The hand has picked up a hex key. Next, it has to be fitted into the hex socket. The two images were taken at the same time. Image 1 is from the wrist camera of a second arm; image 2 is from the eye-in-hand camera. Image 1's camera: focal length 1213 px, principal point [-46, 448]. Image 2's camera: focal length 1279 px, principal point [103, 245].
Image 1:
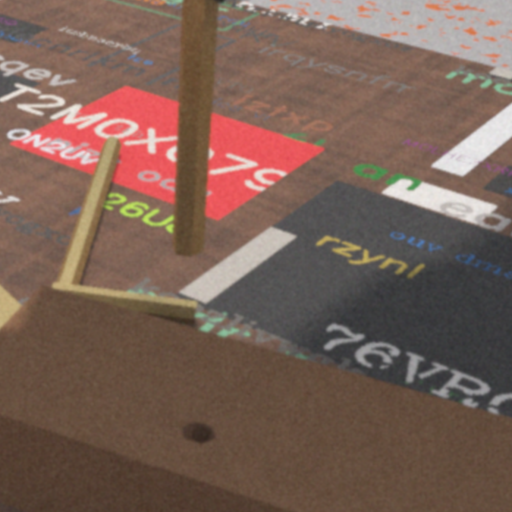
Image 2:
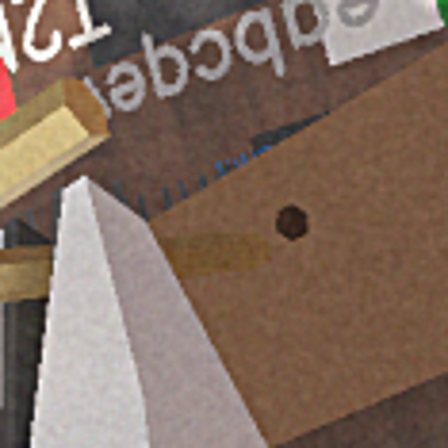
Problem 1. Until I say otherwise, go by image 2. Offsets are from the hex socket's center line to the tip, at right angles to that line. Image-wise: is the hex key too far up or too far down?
Too far down
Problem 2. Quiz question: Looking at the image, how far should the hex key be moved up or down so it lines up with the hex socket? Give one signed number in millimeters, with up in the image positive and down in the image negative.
+2.2 mm
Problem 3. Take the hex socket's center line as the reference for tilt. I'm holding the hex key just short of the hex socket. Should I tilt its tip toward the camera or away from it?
Toward the camera.
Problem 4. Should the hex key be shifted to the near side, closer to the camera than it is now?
No
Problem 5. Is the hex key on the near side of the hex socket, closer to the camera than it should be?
Yes
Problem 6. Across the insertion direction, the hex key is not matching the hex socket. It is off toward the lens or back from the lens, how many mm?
Toward the lens, 7.3 mm.
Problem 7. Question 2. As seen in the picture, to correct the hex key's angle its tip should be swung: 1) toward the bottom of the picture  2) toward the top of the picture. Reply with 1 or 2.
2
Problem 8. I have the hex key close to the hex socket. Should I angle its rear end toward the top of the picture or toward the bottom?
Bottom
